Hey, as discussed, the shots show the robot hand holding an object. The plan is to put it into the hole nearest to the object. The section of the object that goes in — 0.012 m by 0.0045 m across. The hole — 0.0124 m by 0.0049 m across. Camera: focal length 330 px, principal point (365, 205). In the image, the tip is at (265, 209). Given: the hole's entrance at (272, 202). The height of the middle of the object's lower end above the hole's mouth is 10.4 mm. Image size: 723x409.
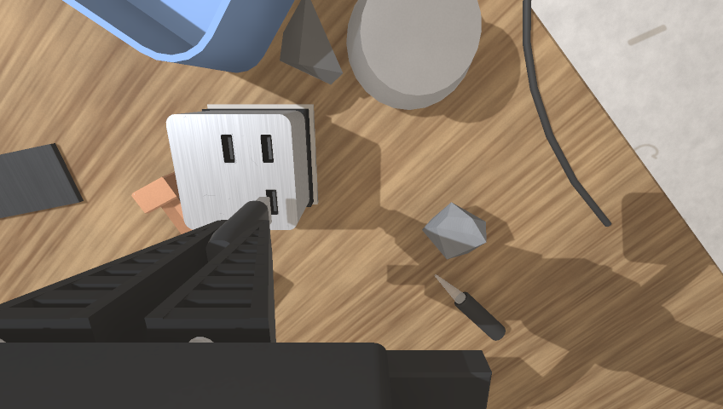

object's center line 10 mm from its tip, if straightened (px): (258, 217)
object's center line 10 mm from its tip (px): (258, 217)
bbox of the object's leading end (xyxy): [259, 196, 272, 222]
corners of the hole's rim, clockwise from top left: (265, 189), (276, 189), (278, 214), (268, 214)
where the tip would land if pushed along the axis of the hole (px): (272, 202)
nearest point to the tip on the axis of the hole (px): (265, 209)

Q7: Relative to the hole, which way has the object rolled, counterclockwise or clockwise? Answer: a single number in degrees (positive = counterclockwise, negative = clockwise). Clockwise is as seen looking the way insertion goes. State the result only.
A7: 0

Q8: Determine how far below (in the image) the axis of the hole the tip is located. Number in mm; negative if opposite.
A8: 0.1
